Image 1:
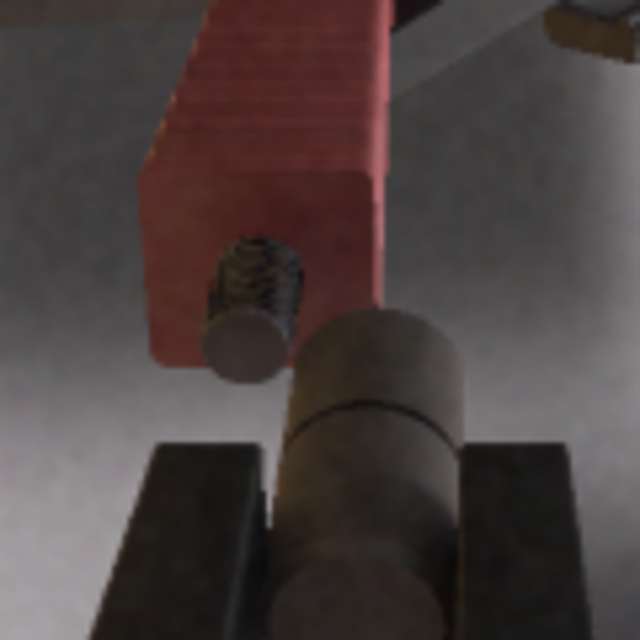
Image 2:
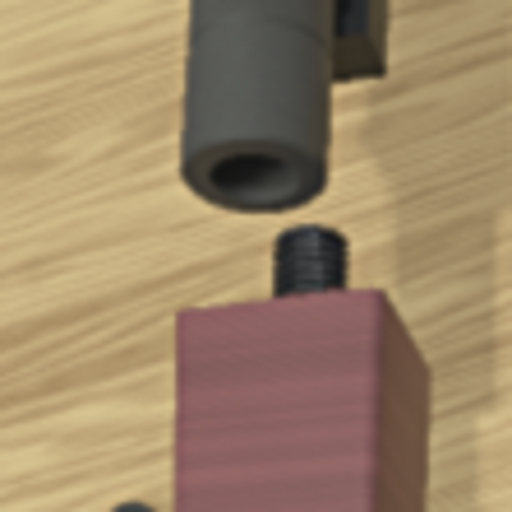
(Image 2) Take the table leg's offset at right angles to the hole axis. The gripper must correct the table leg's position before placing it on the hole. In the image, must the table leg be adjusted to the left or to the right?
To the left
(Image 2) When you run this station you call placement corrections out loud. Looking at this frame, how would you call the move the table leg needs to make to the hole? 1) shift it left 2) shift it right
1
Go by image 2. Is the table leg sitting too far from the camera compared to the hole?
Yes
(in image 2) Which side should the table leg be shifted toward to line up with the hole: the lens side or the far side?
the lens side
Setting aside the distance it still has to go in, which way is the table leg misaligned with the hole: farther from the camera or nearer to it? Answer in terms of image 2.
Farther
